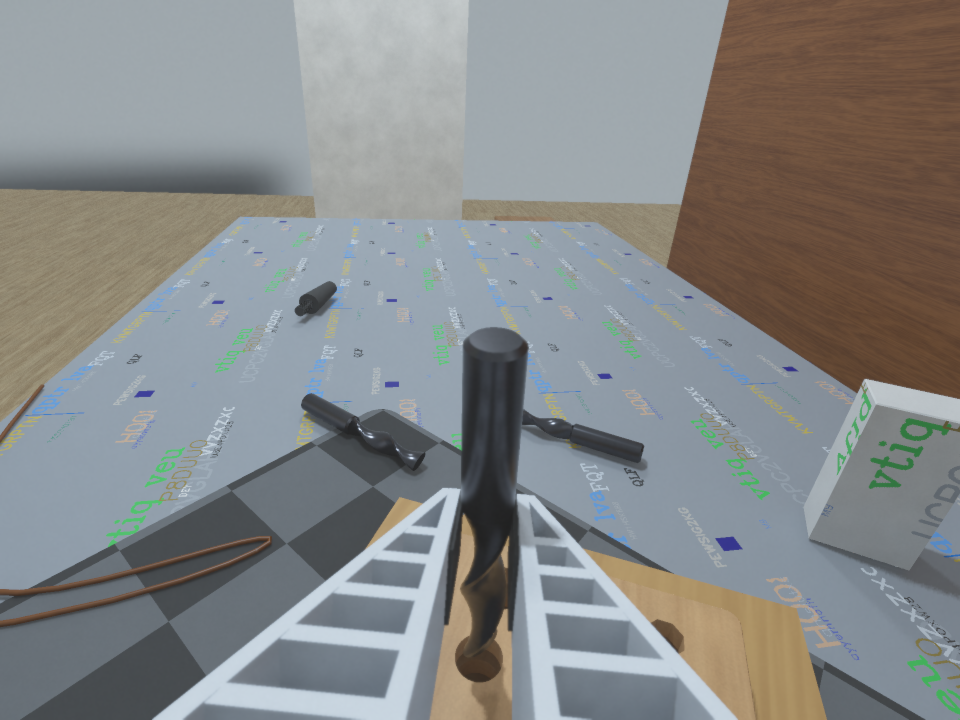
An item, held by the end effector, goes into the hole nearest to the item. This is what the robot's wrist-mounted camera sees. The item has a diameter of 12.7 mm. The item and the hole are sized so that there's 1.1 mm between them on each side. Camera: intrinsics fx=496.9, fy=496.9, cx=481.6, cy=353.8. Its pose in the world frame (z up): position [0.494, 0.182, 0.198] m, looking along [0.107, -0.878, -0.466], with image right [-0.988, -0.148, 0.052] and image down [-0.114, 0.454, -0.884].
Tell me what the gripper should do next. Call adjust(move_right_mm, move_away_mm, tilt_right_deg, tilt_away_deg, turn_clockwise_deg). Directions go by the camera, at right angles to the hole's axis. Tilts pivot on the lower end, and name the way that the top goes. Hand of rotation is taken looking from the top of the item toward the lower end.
adjust(-0.1, 2.3, 1, 3, 0)

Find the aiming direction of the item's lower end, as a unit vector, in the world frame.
[-0.01, -0.05, -1.00]

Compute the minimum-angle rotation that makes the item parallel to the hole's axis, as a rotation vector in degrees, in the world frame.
[3, -1, 0]

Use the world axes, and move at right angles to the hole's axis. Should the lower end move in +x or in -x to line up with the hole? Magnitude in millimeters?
+x, 0.3 mm

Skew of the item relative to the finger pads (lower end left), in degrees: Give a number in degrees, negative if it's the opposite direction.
-1

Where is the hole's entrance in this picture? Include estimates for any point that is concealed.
(478, 657)

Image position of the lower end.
(480, 641)

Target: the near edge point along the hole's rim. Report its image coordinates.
(476, 682)

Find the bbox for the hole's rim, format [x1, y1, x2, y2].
[454, 633, 502, 682]

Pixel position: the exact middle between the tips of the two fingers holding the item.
(486, 523)

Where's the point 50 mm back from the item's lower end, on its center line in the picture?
(486, 522)

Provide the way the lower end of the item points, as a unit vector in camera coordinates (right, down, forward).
[-0.03, 0.86, 0.50]

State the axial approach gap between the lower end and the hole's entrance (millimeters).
11.7 mm

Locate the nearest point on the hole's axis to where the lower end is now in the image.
(480, 633)
